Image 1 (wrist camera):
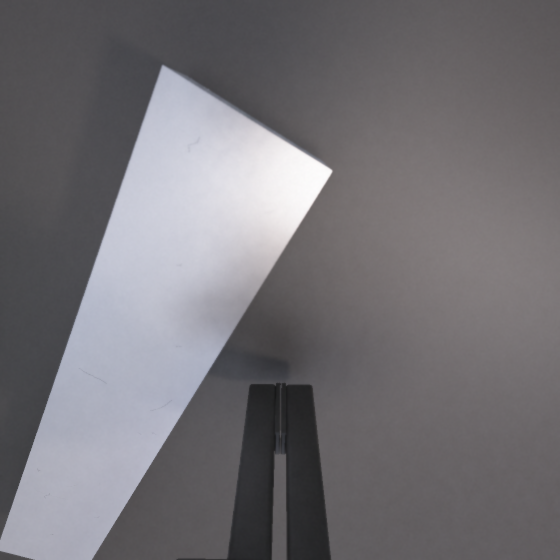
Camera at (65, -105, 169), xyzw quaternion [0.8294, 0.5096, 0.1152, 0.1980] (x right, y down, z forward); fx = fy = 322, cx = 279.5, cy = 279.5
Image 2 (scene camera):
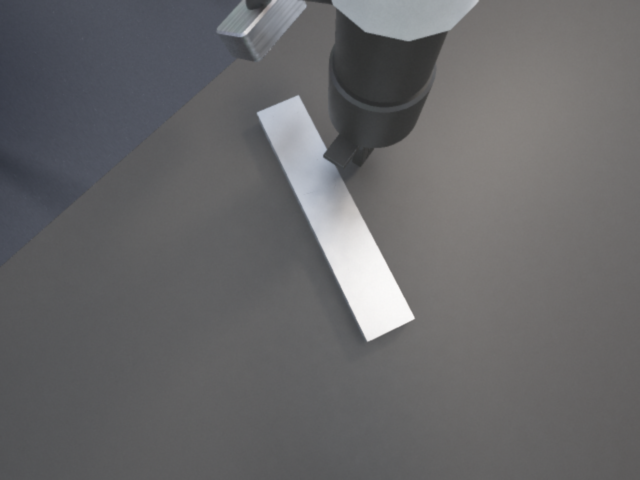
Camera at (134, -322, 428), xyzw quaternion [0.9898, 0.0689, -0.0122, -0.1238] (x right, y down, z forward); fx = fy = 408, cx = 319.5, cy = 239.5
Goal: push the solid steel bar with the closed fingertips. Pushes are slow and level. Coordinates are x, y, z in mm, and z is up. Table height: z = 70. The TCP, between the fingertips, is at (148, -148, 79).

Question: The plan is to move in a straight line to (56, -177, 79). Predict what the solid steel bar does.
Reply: It slides, and turns counterclockwise by about 30° (seen from above).

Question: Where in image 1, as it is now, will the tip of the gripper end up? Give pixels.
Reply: (47, 214)

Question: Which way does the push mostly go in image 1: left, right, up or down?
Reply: left

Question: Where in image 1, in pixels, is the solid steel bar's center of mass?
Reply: (118, 405)
